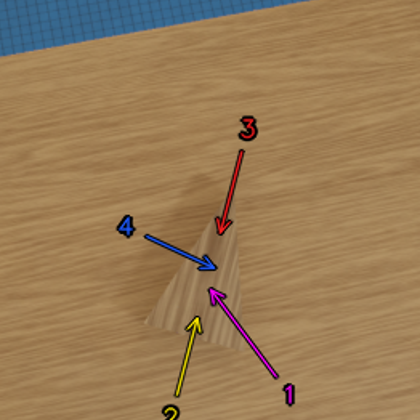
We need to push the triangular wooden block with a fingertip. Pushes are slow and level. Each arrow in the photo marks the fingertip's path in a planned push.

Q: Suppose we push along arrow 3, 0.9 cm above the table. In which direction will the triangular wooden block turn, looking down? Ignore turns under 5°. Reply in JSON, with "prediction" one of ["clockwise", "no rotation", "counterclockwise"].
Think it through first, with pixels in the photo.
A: The push goes from [241, 151] to [220, 232].
In the photo, it goes mostly down.
The center of mass is at [206, 286].
The push's line passes through the center of mass.
Pushing down, through the center of mass, slides it with almost no turn.
Answer: {"prediction": "no rotation"}
